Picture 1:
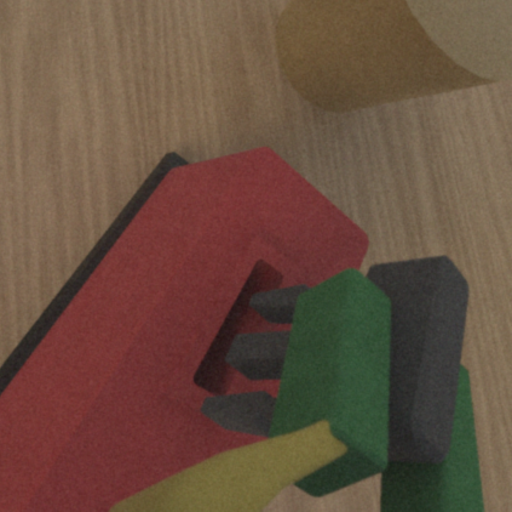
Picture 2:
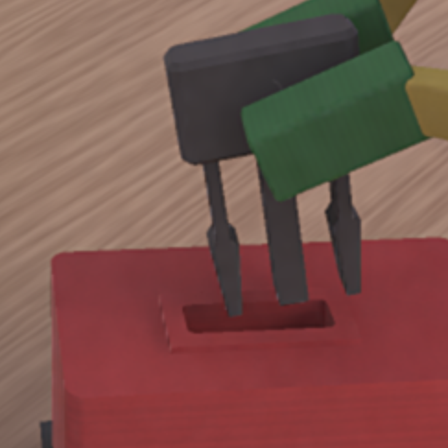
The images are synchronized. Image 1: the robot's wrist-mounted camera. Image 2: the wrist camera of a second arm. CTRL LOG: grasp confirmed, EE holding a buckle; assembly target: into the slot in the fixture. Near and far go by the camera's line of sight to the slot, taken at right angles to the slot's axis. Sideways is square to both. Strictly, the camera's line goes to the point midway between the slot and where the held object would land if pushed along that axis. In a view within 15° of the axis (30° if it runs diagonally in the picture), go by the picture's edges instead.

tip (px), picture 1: (241, 357)
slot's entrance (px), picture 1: (242, 324)
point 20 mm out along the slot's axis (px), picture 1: (303, 332)
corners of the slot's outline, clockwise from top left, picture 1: (259, 256), (285, 275), (222, 399), (190, 381)
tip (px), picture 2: (291, 294)
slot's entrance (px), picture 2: (258, 316)
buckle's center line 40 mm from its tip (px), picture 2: (261, 65)
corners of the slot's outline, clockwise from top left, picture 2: (181, 305), (325, 298), (337, 327), (188, 333)
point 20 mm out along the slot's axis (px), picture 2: (270, 213)
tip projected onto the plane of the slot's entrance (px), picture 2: (288, 309)
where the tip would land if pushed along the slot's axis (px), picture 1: (232, 355)

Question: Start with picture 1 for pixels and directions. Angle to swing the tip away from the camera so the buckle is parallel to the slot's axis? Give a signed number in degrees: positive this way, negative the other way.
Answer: 10

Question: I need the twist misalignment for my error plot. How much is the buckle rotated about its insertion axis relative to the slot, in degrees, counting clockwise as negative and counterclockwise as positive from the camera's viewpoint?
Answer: -3°

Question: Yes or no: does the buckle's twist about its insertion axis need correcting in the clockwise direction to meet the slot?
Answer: No

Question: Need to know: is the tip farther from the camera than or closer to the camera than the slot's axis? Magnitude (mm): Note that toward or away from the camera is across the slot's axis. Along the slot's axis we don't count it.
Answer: closer, 0.3 mm

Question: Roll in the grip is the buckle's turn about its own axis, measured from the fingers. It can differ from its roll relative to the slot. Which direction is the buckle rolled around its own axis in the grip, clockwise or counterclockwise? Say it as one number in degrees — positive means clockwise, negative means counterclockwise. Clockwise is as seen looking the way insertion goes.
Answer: -1

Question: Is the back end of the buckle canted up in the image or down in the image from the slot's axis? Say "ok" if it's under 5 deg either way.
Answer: up

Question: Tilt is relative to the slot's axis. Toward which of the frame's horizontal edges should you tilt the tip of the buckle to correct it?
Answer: Toward the top edge

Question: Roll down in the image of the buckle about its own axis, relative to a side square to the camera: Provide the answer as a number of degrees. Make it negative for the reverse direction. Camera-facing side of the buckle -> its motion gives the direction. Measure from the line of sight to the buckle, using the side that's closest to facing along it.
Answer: -28

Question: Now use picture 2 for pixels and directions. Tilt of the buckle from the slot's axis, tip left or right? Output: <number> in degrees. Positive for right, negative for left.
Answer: 13
